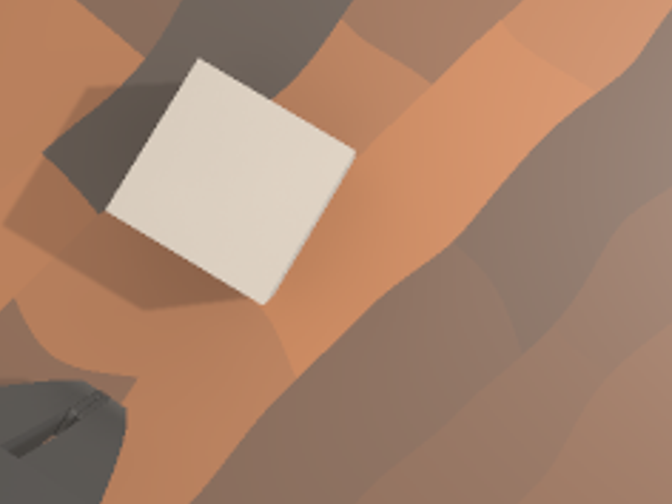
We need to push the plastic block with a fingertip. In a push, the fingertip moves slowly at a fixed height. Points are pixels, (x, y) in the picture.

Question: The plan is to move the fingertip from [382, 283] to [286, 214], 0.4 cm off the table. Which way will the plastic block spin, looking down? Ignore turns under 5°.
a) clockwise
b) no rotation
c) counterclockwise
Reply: b
